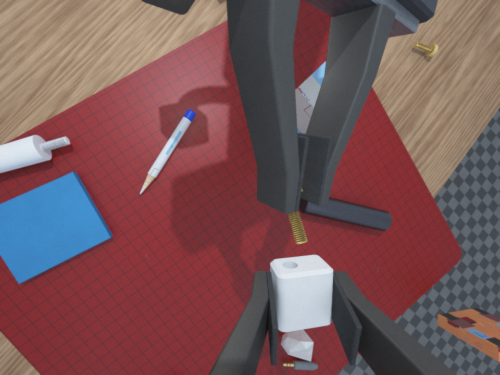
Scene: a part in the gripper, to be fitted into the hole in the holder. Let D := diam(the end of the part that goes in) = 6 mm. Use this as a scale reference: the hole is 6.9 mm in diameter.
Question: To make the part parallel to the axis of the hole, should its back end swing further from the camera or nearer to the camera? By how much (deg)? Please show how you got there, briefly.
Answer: If it were straight, the part would be seen about 68° from end-on
It's seen about 81° from end-on
Its back end leans 81 - 68 = 13° further from the camera, so its tip points nearer to the camera
Answer: nearer, 13°
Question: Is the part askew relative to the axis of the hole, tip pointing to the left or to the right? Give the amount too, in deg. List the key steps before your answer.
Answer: Tip at (301, 242)
10 mm back along its center line: (295, 221)
If it were straight, that would be at (302, 221)
The difference has a component of 6.2 px to the left
At about 2.19 px/mm, that's 6.2 / 2.19 = 2.8 mm
Its back end leans asin(2.8 / 10) = 16° that way, so its tip points to the right
Answer: right, 16°
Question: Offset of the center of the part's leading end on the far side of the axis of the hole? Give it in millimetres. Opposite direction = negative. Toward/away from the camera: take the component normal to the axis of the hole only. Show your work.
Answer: Tip at (301, 242), hole at (290, 264)
Gap along the axis ≈ 8.6 mm
Pushed straight in, it lands at (301, 259)
Its miss has a component of 6.0 px further from the camera
Scale that way ≈ 1.01 px/mm
Offset = 6.0 / 1.01 = 5.9 mm
Answer: +5.9
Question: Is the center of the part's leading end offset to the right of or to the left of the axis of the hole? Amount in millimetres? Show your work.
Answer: Tip at (301, 242), hole at (290, 264)
Gap along the axis ≈ 8.6 mm
Pushed straight in, it lands at (301, 259)
Its miss has a component of 11.5 px to the right
Scale that way ≈ 2.2 px/mm
Offset = 11.5 / 2.2 = 5.2 mm
Answer: right, 5.2 mm
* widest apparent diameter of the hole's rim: 15 px
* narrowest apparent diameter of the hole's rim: 7 px
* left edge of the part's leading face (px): (295, 243)
